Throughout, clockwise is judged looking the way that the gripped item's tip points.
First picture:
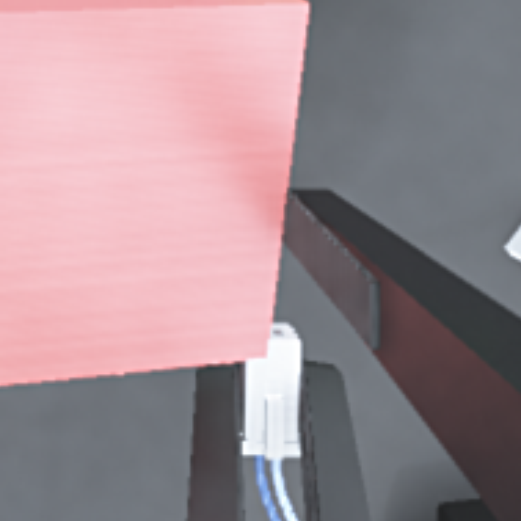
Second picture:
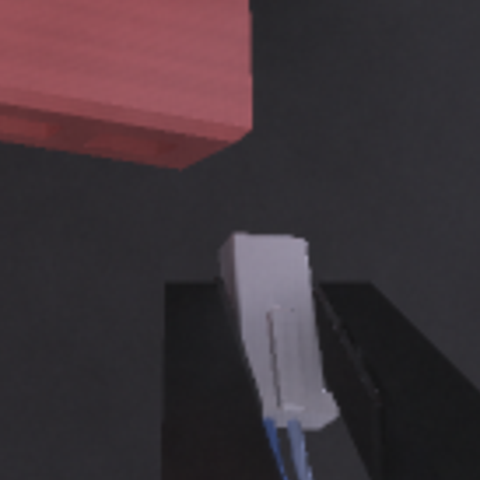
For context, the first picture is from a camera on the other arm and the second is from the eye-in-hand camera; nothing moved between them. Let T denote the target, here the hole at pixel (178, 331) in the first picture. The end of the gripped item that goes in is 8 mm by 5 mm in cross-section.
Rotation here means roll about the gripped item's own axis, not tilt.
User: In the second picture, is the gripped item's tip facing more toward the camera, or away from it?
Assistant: away
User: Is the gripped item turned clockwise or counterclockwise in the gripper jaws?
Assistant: clockwise
